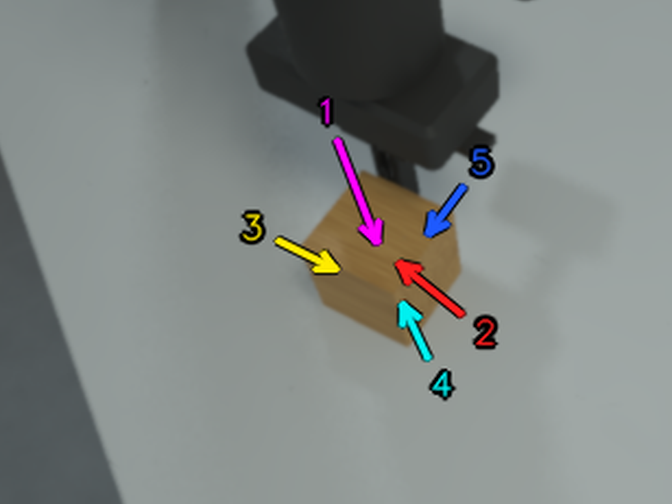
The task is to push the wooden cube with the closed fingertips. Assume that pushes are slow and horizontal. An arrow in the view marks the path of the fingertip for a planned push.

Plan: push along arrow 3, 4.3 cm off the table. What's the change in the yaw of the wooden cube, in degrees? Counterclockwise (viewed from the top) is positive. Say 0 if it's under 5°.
26
